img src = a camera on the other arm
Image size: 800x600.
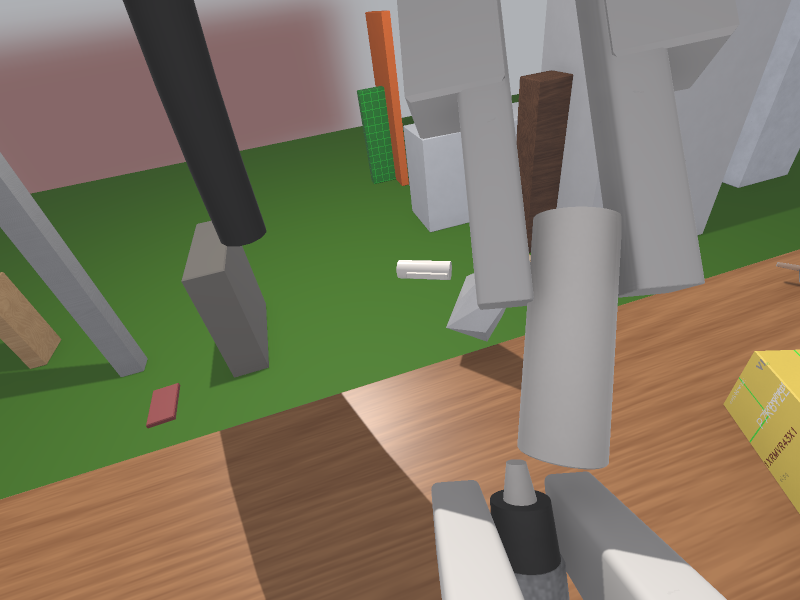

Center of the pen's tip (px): (516, 462)
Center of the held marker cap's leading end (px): (561, 454)
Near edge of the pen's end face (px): (515, 465)
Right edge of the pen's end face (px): (526, 462)
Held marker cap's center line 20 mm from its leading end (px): (567, 355)
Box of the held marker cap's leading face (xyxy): [517, 441, 608, 470]
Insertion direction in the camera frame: [0.08, 0.99, -0.10]
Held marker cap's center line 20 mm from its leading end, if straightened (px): (549, 355)
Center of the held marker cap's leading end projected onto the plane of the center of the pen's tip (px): (562, 465)
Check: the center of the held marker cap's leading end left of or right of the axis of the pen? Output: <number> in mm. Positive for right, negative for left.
+9.1
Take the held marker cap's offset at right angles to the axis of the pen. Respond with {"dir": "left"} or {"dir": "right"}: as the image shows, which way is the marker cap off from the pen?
{"dir": "right"}
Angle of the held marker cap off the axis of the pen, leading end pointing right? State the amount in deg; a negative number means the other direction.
-10
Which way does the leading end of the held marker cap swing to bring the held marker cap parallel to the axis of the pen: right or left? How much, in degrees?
10 degrees right
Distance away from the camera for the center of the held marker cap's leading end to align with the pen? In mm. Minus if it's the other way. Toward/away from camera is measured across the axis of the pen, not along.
+1.8
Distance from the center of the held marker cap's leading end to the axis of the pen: 9.3 mm
